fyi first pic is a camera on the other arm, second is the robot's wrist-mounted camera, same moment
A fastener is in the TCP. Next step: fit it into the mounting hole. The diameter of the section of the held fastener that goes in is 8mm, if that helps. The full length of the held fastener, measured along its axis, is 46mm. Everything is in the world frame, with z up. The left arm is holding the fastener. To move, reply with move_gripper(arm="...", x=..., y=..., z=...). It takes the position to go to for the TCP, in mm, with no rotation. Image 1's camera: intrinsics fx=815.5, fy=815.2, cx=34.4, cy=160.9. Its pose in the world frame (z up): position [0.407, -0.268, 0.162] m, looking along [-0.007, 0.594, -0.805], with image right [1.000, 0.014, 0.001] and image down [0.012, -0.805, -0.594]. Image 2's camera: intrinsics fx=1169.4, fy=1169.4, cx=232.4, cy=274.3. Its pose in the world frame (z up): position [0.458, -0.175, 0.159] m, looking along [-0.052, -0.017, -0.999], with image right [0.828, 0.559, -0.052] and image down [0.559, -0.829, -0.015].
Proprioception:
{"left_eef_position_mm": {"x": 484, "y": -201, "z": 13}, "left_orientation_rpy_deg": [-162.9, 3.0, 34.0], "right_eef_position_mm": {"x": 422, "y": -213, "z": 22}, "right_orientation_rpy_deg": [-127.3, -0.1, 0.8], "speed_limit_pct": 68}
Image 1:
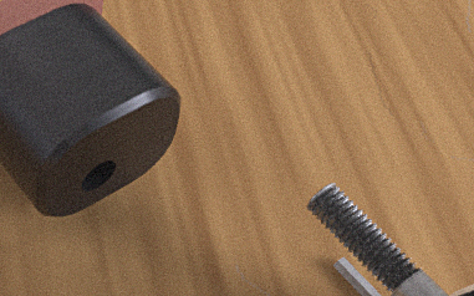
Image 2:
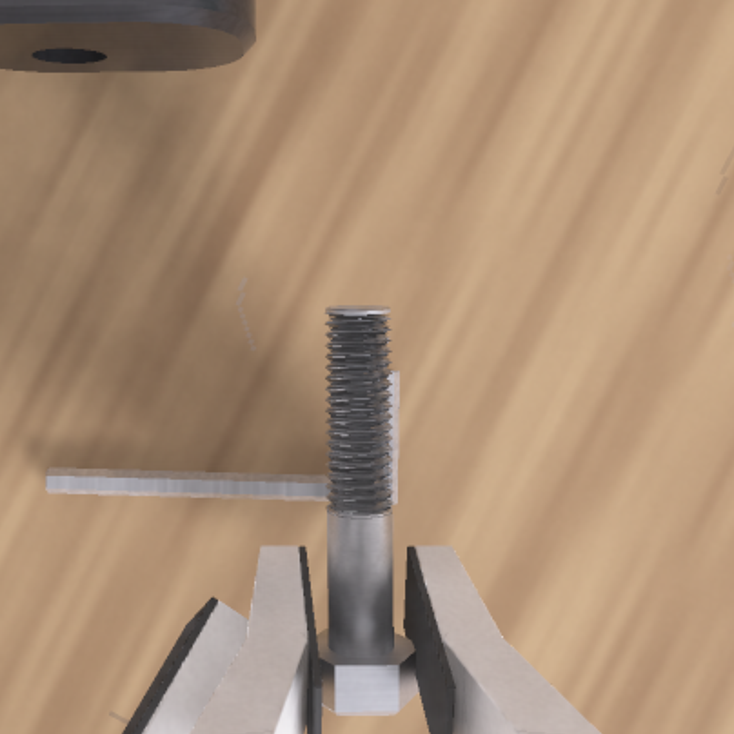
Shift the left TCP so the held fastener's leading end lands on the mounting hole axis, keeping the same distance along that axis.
move_gripper(arm="left", x=456, y=-220, z=11)
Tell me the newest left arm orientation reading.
[-162.9, 3.0, 34.0]
